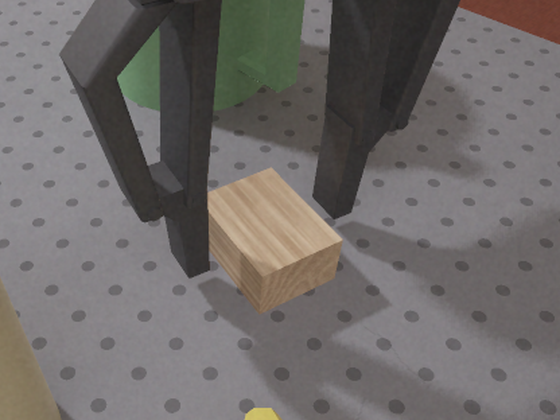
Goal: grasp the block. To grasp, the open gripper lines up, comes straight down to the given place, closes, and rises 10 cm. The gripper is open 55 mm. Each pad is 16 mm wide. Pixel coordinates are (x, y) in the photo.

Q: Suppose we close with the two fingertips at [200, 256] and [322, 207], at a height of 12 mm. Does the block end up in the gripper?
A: Yes.
